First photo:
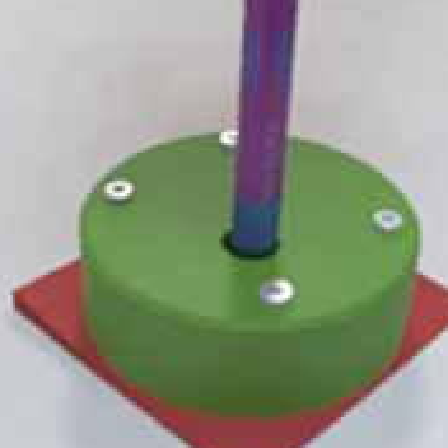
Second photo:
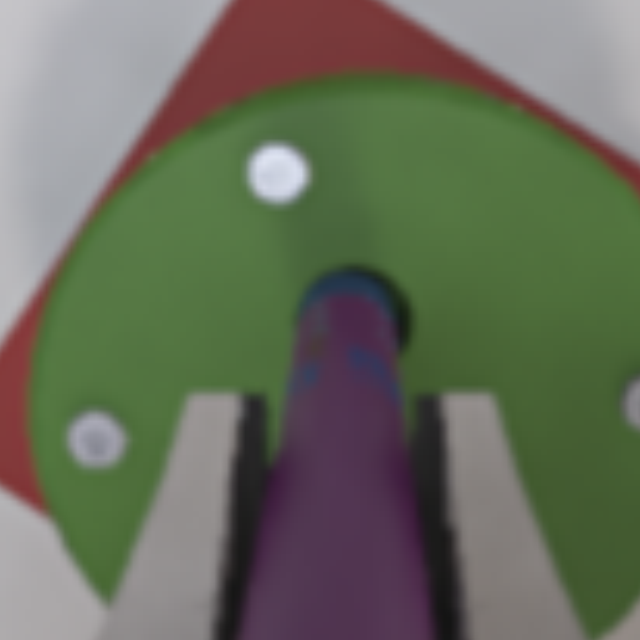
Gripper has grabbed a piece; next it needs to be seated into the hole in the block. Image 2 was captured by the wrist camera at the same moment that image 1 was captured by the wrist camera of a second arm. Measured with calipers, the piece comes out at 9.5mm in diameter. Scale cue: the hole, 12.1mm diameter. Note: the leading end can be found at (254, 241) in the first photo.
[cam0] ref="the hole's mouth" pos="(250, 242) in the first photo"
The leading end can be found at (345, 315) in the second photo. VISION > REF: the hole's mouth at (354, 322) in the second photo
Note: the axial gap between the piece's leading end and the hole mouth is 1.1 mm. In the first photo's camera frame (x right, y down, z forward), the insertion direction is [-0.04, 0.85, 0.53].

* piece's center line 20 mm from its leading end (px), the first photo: (260, 154)
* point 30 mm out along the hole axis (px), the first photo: (258, 108)
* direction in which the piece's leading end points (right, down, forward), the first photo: [-0.05, 0.85, 0.53]
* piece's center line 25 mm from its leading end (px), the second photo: (344, 372)
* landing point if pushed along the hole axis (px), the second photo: (345, 313)
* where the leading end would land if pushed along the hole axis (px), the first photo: (254, 245)
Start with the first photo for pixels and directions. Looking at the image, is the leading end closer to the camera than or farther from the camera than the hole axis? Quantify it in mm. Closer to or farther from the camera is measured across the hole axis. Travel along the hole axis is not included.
1.0 mm closer
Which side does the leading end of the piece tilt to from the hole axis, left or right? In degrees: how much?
1° left
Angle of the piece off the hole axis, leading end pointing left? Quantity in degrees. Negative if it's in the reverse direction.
+1
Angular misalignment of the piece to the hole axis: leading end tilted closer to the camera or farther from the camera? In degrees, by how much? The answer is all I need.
0°
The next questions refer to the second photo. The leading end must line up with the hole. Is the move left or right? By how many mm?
0.9 mm right
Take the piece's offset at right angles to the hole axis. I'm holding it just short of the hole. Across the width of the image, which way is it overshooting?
To the left.
